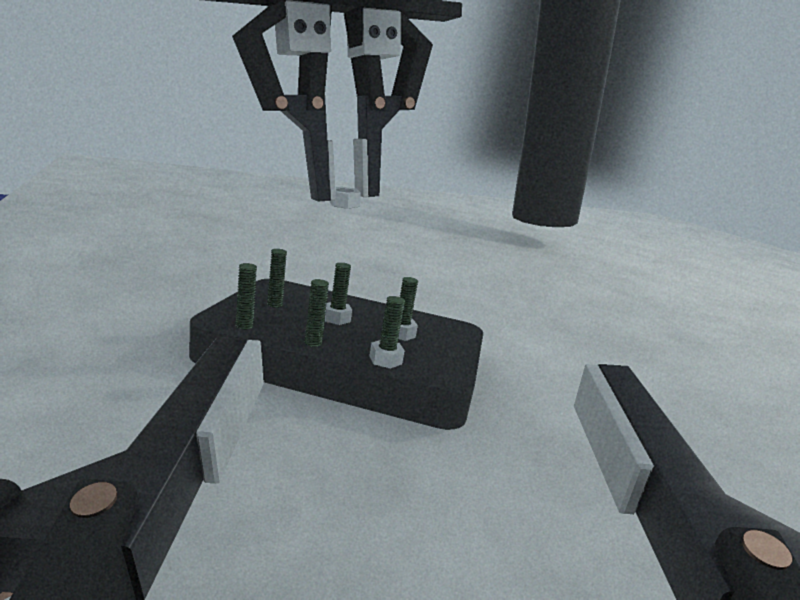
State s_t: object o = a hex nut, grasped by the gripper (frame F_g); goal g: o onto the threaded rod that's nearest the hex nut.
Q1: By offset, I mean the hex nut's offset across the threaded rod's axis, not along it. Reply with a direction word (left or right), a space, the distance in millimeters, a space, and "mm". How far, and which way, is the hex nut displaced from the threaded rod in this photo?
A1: left 3.0 mm
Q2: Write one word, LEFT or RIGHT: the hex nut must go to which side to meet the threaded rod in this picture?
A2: RIGHT
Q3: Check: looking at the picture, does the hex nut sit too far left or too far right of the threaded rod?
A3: Too far left
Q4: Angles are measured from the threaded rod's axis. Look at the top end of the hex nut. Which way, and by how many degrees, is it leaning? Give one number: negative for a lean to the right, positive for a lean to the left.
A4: +4°
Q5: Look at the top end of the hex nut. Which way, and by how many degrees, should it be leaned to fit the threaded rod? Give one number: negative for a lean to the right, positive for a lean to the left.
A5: -4°
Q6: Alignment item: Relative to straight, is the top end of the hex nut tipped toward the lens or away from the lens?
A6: The top end is tipped 4° toward the lens.
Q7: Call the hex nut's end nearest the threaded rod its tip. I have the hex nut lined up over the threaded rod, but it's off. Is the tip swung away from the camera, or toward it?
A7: Away from the camera.
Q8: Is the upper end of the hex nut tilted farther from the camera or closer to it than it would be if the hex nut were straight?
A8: closer
